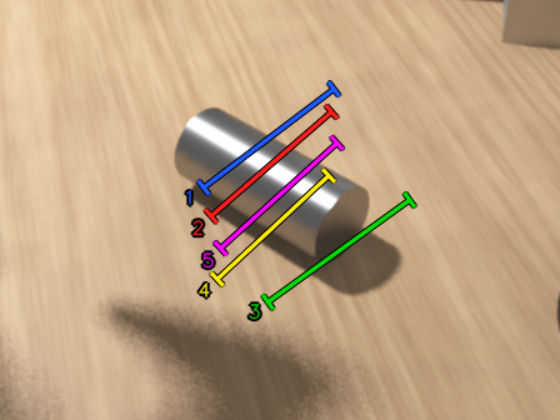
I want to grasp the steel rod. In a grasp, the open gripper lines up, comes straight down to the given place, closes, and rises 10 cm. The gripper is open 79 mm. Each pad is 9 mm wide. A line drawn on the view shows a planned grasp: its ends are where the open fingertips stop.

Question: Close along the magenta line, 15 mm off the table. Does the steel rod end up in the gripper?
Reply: Yes
